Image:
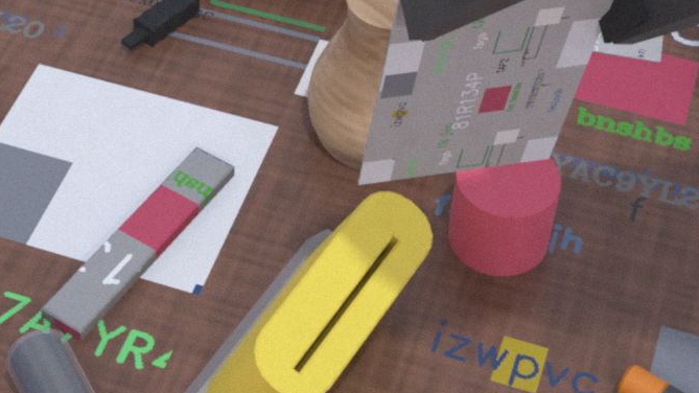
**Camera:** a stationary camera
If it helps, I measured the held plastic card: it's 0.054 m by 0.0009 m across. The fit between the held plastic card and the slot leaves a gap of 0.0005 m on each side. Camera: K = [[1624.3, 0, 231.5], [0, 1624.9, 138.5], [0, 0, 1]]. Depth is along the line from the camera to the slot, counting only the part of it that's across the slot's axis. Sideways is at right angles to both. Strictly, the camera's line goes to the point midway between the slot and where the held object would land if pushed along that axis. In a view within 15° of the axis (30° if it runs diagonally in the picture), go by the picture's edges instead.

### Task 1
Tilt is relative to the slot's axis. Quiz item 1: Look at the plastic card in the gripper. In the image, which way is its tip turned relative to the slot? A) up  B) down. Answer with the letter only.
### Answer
B

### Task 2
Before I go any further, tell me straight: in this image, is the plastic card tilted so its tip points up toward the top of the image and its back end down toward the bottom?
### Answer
No

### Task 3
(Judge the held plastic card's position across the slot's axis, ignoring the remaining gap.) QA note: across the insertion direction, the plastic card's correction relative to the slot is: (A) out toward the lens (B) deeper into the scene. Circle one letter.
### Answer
A

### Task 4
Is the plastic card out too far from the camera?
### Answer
Yes

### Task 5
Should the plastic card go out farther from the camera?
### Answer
No

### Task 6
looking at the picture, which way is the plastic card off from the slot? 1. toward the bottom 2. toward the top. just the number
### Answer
2

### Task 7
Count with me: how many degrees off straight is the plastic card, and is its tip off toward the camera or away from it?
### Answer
9 degrees, away from the camera.

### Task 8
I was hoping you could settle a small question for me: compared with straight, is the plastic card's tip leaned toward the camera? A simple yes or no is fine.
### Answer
No

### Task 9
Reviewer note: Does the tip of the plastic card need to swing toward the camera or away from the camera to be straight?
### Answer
The tip needs to swing 9° toward the camera.

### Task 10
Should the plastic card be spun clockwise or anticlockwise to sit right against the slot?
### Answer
anticlockwise
